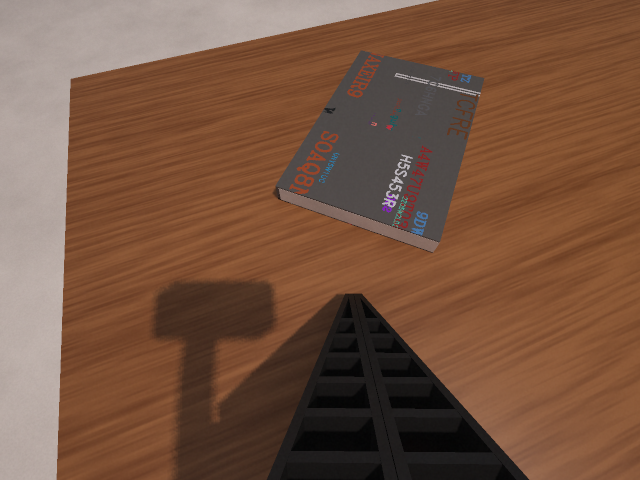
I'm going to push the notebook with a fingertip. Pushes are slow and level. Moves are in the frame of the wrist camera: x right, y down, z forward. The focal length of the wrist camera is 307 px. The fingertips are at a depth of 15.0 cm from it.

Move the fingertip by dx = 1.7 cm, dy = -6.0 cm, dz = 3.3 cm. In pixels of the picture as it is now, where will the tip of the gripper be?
(375, 194)

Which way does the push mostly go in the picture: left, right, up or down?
up

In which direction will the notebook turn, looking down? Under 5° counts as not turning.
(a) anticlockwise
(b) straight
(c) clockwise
b
